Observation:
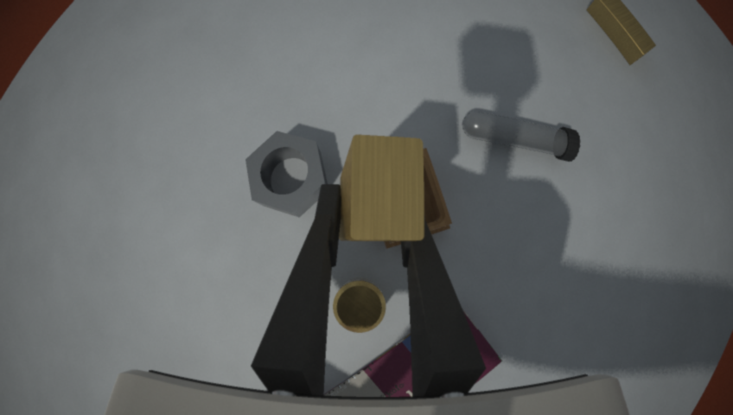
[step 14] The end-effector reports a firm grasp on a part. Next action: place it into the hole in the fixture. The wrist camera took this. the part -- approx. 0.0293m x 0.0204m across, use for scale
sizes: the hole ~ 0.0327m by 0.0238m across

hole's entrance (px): x=409, y=193
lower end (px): x=362, y=208
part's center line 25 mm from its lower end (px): x=370, y=201
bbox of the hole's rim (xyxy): [376, 156, 442, 233]
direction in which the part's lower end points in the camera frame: [-0.13, 0.10, 0.99]
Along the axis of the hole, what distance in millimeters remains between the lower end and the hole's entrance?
Can't tell exactly when looking along the axis: probably 3 to 21 mm. A look from the side would settle it.
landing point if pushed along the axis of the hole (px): x=362, y=211
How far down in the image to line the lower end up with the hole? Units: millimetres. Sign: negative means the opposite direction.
-9
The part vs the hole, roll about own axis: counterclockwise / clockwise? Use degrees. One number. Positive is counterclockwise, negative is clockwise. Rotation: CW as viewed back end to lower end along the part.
-18
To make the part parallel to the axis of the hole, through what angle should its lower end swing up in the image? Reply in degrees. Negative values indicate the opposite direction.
-2
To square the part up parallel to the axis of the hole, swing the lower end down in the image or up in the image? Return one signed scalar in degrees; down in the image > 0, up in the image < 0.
2
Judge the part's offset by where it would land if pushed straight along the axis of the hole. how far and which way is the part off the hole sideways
23 mm left
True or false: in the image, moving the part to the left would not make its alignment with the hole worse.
False
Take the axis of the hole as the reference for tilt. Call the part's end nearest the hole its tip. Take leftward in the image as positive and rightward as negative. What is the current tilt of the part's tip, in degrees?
7°
